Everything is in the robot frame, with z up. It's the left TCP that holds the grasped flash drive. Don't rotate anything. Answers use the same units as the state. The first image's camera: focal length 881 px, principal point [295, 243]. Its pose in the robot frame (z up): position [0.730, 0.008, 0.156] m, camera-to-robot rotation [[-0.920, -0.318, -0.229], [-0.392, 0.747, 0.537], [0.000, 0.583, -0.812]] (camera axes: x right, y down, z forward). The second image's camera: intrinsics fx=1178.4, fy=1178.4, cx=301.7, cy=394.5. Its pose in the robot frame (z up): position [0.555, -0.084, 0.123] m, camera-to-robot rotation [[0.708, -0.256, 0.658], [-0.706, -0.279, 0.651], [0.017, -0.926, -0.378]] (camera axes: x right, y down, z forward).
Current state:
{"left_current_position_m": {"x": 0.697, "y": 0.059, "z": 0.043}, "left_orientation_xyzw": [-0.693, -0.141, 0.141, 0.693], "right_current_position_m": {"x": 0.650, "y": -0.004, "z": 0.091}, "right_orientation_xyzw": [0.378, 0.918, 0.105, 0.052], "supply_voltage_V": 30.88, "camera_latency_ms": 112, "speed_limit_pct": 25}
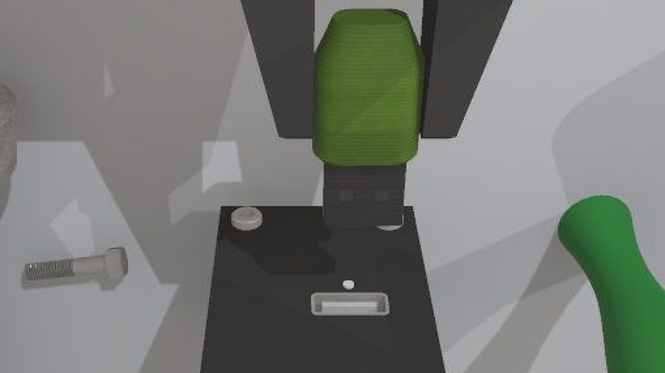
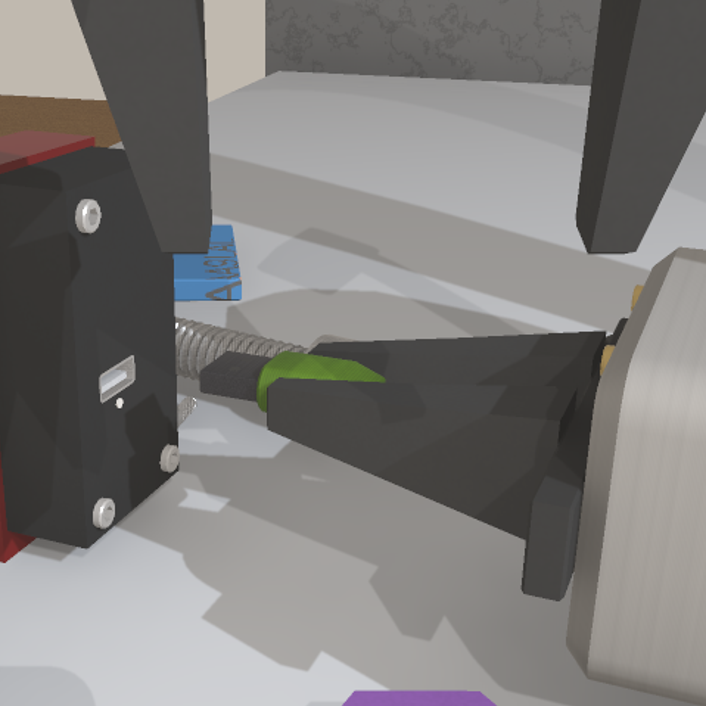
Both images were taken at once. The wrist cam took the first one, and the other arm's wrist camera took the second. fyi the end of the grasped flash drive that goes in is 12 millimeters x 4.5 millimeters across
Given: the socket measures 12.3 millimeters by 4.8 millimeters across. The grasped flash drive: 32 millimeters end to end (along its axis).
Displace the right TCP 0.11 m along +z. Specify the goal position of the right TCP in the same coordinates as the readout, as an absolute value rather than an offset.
{"x": 0.650, "y": -0.004, "z": 0.201}
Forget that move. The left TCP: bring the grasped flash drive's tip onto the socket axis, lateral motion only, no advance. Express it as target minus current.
{"x": 0.001, "y": 0.000, "z": -0.005}
